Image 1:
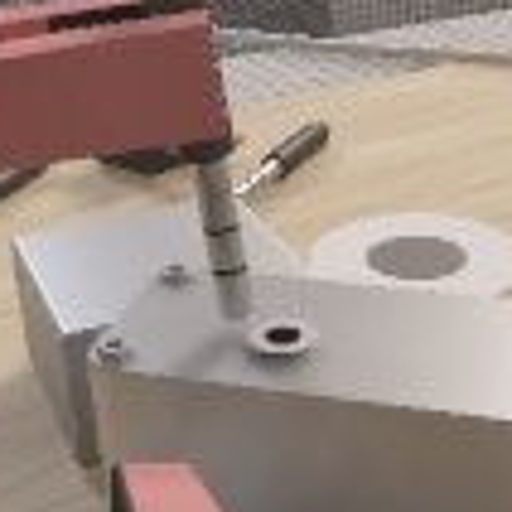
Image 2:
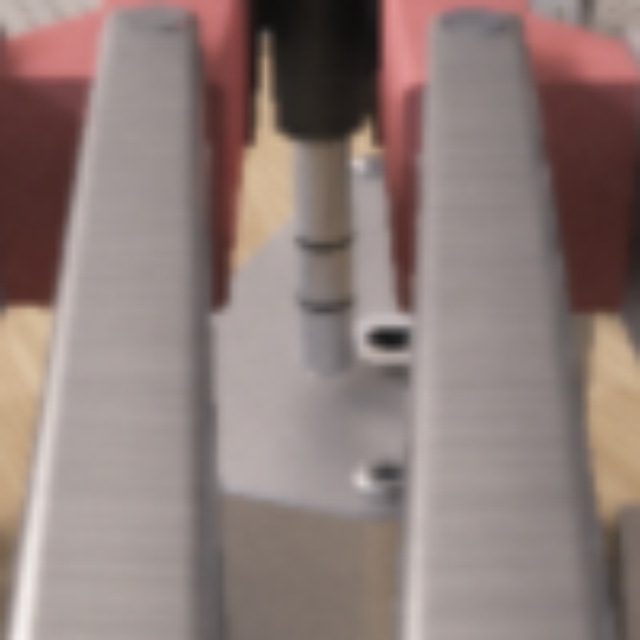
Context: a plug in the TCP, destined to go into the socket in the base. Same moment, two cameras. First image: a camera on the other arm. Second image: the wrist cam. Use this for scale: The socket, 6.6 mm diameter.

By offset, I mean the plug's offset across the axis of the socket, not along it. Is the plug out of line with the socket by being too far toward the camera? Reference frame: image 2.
Yes
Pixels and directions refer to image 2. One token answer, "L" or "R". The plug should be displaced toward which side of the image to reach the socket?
R
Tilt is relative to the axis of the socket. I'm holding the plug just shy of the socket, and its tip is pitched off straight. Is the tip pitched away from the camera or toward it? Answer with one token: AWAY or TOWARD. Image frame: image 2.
AWAY
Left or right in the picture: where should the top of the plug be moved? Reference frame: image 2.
Right
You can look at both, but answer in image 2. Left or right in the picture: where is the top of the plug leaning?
Left
